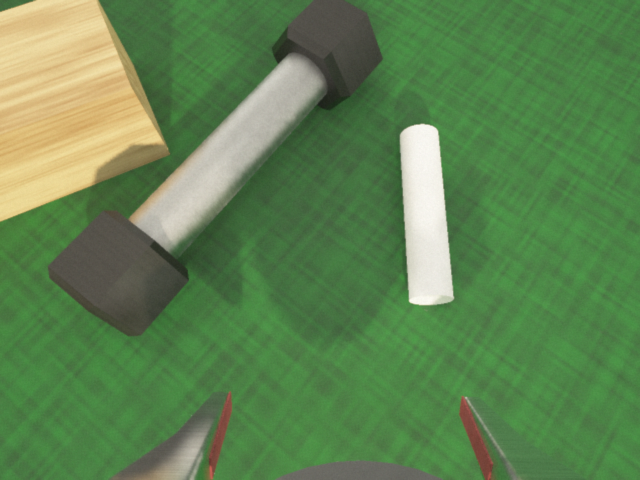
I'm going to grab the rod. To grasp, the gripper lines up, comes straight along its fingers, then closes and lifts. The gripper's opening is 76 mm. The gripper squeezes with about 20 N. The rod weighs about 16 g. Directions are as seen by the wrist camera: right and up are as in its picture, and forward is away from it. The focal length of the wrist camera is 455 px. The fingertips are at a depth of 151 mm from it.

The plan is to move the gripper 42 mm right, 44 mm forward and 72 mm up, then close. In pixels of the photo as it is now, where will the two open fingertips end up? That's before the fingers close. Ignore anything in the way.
(348, 196) and (526, 199)

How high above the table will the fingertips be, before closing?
11 mm

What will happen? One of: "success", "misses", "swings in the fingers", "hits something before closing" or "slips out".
success
